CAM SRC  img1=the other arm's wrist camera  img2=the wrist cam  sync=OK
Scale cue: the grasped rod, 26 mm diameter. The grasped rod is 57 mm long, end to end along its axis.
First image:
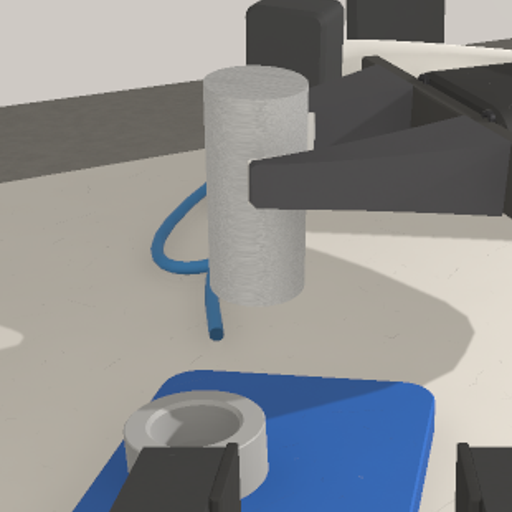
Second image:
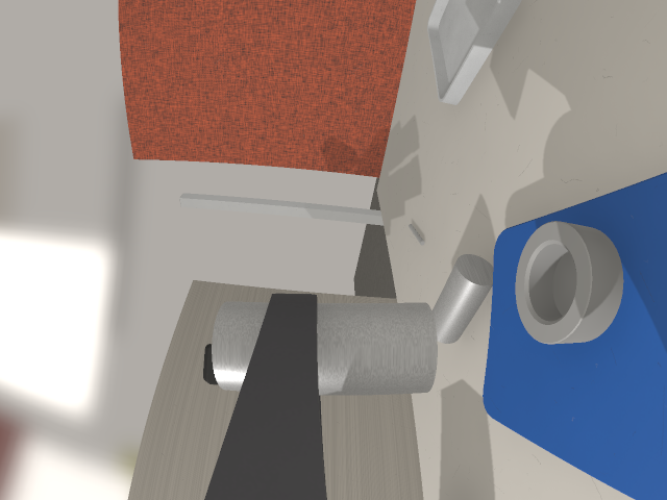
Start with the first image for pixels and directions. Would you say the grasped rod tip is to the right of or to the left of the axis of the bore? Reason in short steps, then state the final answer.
Tip at (257, 282), bore at (194, 422)
Gap along the axis ≈ 45.2 mm
Pushed straight in, it lands at (266, 425)
Its miss has a component of 71.0 px to the right
Scale that way ≈ 3.42 px/mm
Offset = 71.0 / 3.42 = 20.8 mm
Final answer: right
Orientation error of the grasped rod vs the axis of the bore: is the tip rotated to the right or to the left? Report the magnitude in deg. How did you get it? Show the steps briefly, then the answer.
Tip at (257, 282)
50 mm back along its center line: (256, 107)
If it were straight, that would be at (246, 101)
The difference has a component of 8.4 px to the right
At about 3.97 px/mm, that's 8.4 / 3.97 = 2.1 mm
Its rear end leans asin(2.1 / 50) = 2° that way, so its tip points to the left
Final answer: left, 2°
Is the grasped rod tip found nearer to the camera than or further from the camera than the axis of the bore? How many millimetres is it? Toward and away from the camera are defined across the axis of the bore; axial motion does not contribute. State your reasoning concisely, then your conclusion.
The first image: tip at (257, 282), bore at (194, 422)
The second image: tip at (425, 347), bore at (548, 282)
Let g be the gap along the axis, d the offset away from the first image's camera, and s the offset to the right in the first image
s ≈ 20.8 mm
In the first image it looks 36.5 mm out along the axis: 0.87 g + 0.49 d - 0.02 s = 36.5
In the second image it looks 32.3 mm out along the axis: 0.76 g - 0.6 d - 0.25 s = 32.3
Solving: g = 45.3 mm, d = -5.1 mm
Final answer: nearer, 5.1 mm
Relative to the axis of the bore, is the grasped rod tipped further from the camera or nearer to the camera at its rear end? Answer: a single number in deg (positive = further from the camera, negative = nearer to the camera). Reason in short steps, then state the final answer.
If it were straight, the grasped rod would be seen about 68° from end-on
It's seen about 61° from end-on
Its rear end leans 68 - 61 = 7° nearer to the camera, so its tip points further from the camera
Final answer: -7
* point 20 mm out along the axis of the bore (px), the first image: (189, 362)
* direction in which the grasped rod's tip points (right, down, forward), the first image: [-0.05, 0.84, 0.54]
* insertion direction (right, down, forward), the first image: [0.01, 0.90, 0.43]
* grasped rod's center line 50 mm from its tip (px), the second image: (249, 346)
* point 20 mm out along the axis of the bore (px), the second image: (501, 278)
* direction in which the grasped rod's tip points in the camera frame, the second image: [1.00, 0.00, -0.02]
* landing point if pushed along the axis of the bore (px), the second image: (546, 345)
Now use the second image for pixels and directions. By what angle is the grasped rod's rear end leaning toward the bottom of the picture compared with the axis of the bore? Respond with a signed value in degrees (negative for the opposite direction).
4
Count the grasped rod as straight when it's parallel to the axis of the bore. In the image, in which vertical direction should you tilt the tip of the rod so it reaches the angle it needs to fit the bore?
Down
